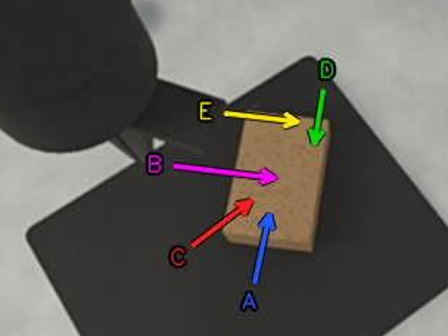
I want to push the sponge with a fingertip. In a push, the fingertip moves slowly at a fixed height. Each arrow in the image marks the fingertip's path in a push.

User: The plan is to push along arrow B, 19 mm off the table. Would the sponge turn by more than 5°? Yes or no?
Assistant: No
